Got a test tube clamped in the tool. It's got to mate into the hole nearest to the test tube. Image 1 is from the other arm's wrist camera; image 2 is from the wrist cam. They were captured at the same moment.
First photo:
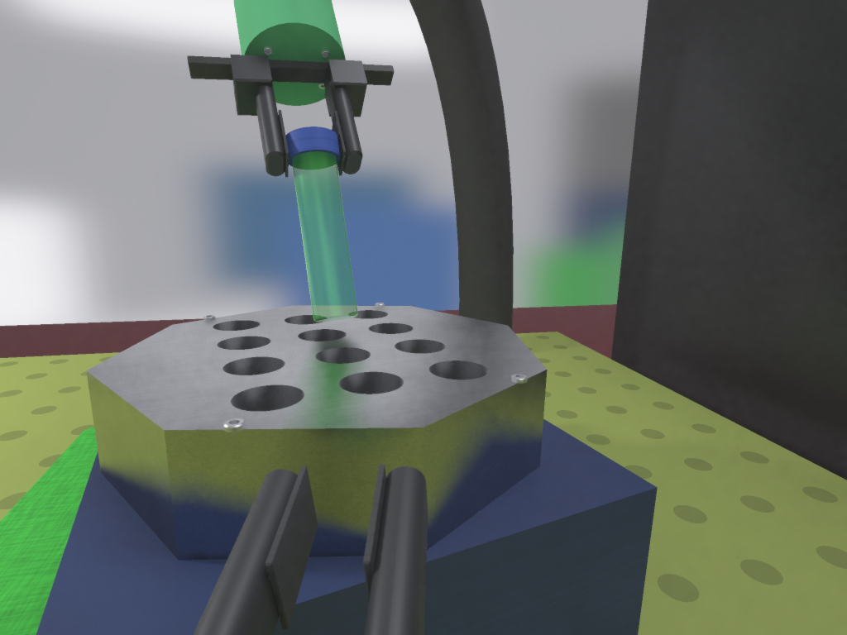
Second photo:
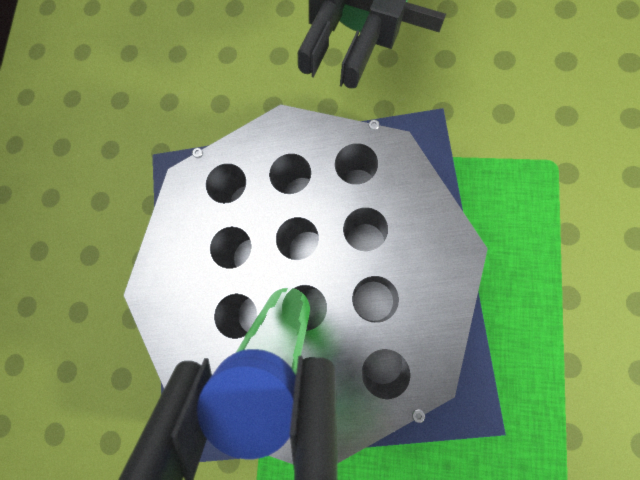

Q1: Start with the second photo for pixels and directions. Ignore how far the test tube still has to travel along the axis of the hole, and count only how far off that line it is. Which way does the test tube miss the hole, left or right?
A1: left
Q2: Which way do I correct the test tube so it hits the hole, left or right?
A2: right
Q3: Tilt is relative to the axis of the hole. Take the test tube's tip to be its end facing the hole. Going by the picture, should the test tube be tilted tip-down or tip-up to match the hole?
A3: tip-down
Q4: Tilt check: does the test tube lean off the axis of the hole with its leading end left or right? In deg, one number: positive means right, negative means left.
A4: -4
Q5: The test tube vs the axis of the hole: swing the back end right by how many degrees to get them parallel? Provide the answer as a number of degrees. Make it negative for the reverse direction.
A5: -4
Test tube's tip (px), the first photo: (336, 318)
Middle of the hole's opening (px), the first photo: (322, 335)
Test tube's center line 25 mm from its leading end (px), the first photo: (330, 276)
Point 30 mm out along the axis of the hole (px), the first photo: (320, 282)
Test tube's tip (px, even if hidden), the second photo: (288, 308)
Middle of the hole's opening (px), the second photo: (304, 307)
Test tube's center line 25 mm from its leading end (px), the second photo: (282, 323)
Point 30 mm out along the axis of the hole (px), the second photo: (295, 307)
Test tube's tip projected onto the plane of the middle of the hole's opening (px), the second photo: (290, 308)
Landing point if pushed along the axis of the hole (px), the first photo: (336, 333)
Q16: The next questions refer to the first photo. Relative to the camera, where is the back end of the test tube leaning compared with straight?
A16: Away from the camera
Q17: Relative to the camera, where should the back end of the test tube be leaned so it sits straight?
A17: Toward the camera
